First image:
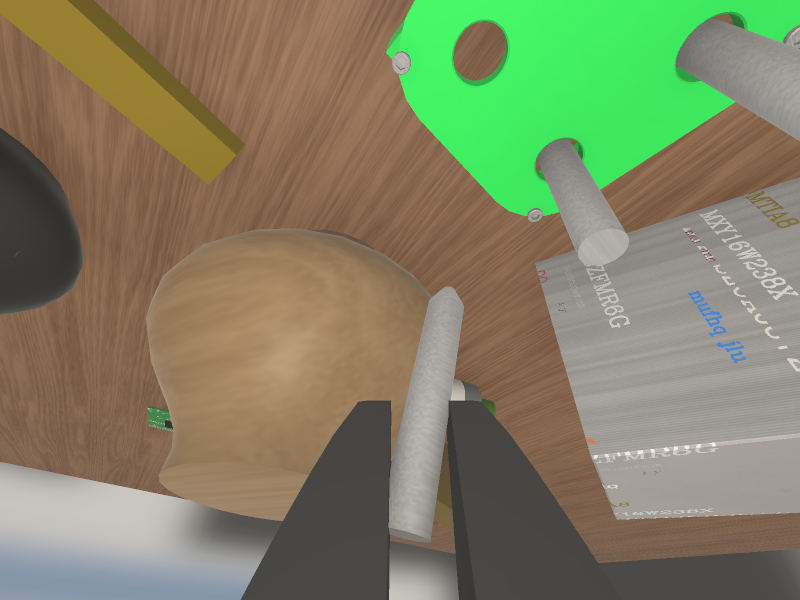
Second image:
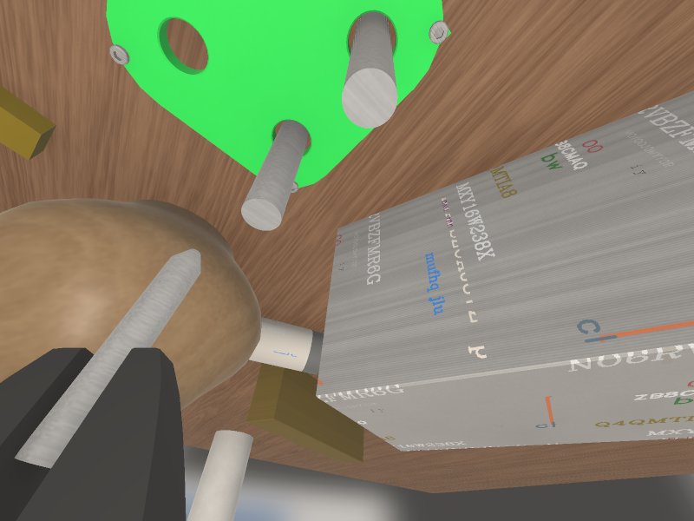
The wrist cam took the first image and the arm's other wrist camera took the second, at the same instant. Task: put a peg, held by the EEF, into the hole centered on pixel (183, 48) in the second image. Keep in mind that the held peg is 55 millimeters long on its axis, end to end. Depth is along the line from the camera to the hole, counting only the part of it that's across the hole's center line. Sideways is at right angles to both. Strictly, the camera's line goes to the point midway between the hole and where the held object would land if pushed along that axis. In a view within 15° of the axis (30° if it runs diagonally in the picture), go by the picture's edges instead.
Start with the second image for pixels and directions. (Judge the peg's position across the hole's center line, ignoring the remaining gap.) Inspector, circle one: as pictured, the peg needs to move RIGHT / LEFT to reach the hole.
Left

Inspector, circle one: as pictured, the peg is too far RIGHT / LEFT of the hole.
Right

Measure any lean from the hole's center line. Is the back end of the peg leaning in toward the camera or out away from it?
away

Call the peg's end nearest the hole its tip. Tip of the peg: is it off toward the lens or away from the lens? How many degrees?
Toward the lens, 8°

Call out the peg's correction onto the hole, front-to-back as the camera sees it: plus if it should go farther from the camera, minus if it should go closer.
-31.8 mm

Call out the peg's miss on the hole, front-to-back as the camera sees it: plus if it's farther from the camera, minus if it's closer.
+31.8 mm

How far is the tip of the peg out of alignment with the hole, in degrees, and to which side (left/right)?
4 degrees, right
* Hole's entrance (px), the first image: (480,55)
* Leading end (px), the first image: (448,290)
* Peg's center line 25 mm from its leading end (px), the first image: (433,373)
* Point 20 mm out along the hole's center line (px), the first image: (489,84)
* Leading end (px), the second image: (195,252)
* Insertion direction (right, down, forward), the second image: [0.07, -0.74, 0.67]
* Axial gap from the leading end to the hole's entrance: 2.73 cm
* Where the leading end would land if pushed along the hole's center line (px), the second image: (225,199)
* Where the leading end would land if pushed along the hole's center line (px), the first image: (446,229)

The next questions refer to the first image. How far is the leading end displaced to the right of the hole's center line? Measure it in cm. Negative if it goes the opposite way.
-1.30
